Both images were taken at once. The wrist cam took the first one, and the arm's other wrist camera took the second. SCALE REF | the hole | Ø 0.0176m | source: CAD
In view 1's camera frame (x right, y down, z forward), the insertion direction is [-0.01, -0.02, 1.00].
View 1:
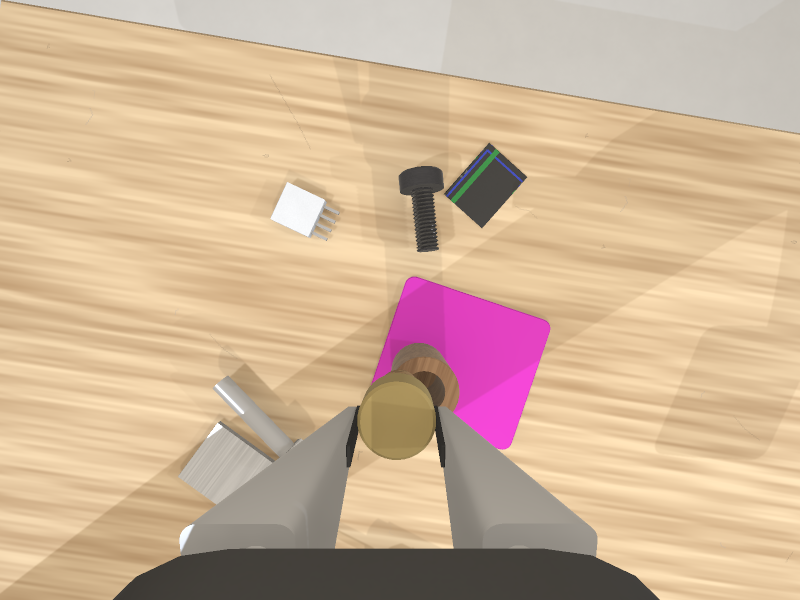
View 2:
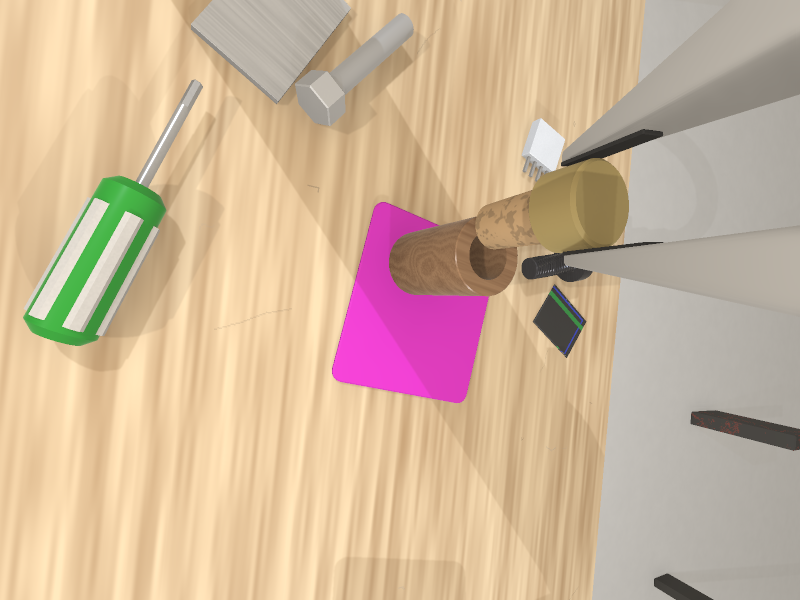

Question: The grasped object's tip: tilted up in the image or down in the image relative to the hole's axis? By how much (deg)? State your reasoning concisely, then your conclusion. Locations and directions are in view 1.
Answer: Tip at [399, 389]
30 mm back along its center line: [397, 409]
If it were straight, that would be at [398, 409]
The difference has a component of 0.0 px up in the image
At about 2.91 px/mm, that's 0.0 / 2.91 = 0.0 mm
Its tail end leans asin(0.0 / 30) = 0° that way
=> 0°
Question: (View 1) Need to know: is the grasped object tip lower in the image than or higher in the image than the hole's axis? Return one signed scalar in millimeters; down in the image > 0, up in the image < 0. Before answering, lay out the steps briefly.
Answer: Tip at [399, 389], hole at [424, 392]
Gap along the axis ≈ 1.2 mm
Pushed straight in, it lands at [399, 388]
Its miss has a component of 3.6 px up in the image
Scale that way ≈ 2.39 px/mm
Offset = 3.6 / 2.39 = 1.5 mm
=> -1.5
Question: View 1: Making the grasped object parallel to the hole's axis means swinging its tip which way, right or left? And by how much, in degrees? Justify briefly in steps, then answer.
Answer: Tip at [399, 389]
30 mm back along its center line: [397, 409]
If it were straight, that would be at [398, 409]
The difference has a component of 0.9 px left
At about 2.93 px/mm, that's 0.9 / 2.93 = 0.3 mm
Its tail end leans asin(0.3 / 30) = 1° that way, so its tip points right
=> Left, 1°
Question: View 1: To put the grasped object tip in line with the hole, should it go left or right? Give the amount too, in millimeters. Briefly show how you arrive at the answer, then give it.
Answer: Tip at [399, 389], hole at [424, 392]
Gap along the axis ≈ 1.2 mm
Pushed straight in, it lands at [399, 388]
Its miss has a component of 25.1 px left
Scale that way ≈ 2.4 px/mm
Offset = 25.1 / 2.4 = 10.5 mm
=> Right, 10.5 mm
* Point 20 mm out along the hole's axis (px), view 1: [427, 404]
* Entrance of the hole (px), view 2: [488, 255]
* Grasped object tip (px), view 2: [493, 226]
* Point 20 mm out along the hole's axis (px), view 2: [529, 251]
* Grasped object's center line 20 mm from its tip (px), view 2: [534, 217]
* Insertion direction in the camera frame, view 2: [-0.49, -0.03, 0.87]
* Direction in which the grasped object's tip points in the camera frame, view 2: [-0.49, -0.02, 0.87]
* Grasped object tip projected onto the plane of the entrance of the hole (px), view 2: [490, 227]
